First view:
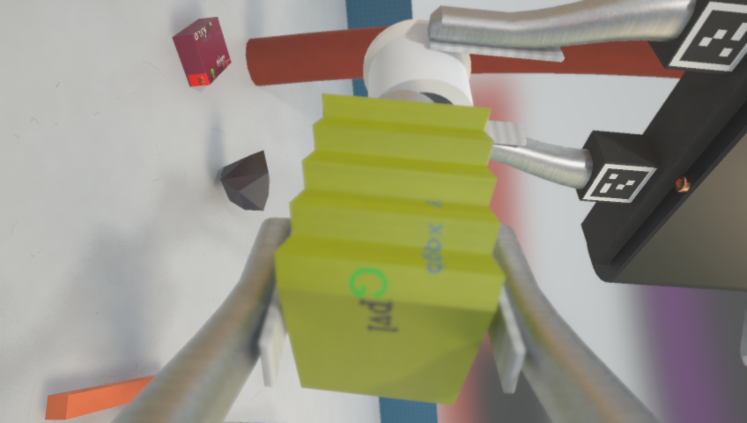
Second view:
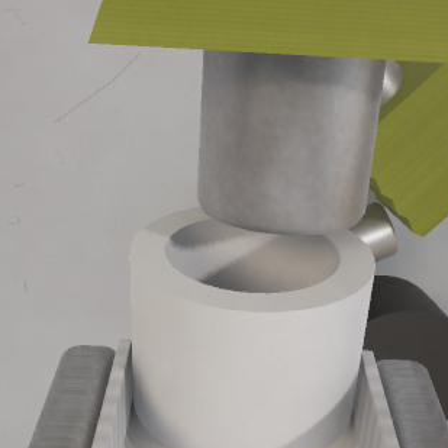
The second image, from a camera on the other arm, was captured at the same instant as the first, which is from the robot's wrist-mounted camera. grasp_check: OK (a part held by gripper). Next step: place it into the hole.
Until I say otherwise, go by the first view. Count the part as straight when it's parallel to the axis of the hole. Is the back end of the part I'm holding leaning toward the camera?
Yes.
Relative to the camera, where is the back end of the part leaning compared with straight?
Toward the camera
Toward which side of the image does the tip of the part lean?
Right
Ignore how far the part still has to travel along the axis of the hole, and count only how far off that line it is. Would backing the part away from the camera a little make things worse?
No
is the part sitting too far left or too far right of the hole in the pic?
too far left
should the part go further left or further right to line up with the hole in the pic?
further right
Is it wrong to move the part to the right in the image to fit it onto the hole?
No
